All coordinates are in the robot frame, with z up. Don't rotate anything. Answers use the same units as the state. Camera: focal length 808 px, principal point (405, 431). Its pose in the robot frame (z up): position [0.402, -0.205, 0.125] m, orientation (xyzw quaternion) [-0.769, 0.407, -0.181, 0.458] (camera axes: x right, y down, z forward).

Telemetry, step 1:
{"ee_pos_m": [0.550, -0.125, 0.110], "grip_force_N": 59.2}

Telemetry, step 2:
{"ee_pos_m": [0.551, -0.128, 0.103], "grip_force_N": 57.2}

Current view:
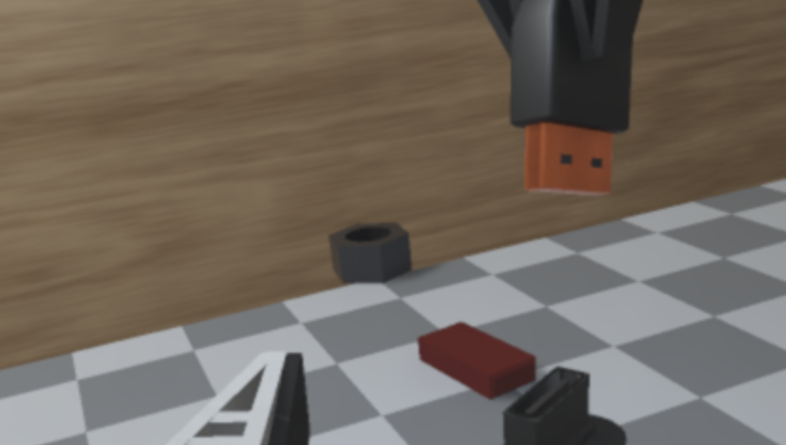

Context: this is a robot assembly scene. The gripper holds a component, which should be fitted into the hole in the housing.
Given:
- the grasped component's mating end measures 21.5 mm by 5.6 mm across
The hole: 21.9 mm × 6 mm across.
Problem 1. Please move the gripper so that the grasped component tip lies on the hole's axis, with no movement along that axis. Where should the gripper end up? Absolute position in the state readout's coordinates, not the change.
[0.548, -0.125, 0.103]

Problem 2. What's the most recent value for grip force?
57.2 N

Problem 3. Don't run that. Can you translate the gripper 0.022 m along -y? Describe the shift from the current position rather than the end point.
[0.000, -0.022, 0.000]
